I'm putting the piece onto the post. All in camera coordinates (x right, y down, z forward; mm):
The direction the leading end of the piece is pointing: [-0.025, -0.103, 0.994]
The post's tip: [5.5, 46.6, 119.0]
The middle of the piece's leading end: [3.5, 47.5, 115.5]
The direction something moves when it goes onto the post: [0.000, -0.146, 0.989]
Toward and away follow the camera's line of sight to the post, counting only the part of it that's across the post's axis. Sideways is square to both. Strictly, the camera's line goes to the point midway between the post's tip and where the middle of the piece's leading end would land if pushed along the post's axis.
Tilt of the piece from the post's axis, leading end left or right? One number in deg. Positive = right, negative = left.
-1.6

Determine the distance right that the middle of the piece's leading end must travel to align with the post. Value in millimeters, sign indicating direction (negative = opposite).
2.0

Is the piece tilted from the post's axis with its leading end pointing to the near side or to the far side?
Far side

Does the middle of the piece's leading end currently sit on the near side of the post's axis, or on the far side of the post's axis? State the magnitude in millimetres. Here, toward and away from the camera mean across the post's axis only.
0.2 mm to the far side
